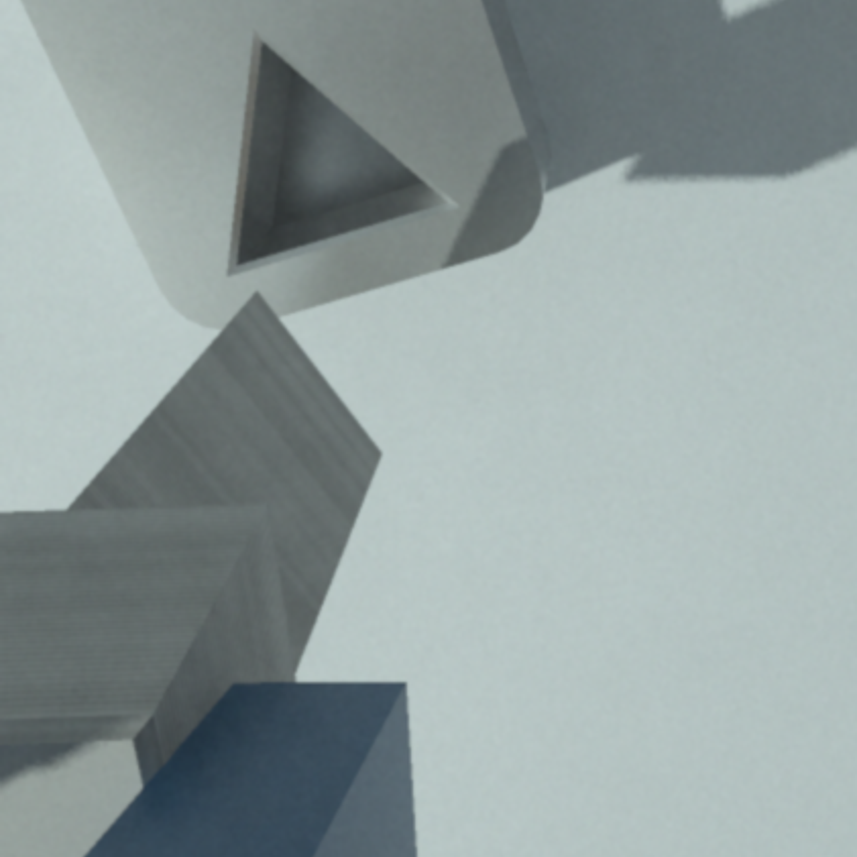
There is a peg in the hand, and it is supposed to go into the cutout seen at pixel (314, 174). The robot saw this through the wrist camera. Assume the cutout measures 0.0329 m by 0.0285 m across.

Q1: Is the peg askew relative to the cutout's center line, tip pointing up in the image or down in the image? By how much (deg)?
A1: Down, 1°

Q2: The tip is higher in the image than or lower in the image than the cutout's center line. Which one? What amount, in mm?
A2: Lower, 24.1 mm

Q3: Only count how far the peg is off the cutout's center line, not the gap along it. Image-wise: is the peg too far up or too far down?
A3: Too far down

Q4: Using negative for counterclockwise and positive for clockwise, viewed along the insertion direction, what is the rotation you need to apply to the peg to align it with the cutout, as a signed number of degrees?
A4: -15°

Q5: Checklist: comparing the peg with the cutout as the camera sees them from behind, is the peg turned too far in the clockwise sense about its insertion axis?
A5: Yes

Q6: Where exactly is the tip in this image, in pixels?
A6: (273, 402)

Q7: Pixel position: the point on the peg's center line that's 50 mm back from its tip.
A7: (140, 609)

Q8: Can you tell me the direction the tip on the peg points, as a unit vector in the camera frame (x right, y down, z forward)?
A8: [-0.03, -0.39, 0.92]

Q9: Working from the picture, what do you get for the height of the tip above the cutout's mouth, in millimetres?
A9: 25.7 mm

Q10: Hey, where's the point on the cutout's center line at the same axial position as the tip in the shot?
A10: (267, 222)

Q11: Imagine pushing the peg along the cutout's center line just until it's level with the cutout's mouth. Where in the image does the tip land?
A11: (317, 334)
